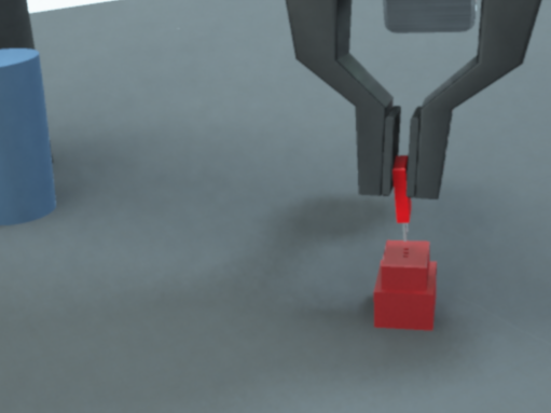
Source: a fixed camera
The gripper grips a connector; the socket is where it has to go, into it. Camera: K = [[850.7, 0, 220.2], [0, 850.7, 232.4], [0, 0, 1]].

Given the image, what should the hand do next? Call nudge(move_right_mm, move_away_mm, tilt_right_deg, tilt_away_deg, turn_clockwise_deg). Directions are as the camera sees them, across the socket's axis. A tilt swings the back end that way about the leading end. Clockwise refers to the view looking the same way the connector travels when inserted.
nudge(0.0, 0.0, 4, 8, -1)
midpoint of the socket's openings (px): (405,252)
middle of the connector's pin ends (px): (405,236)
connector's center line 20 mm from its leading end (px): (401,176)
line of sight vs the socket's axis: 65°
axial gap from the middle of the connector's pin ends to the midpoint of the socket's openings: 0.005 m
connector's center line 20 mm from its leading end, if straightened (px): (405,172)
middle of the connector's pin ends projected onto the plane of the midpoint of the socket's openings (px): (405,252)
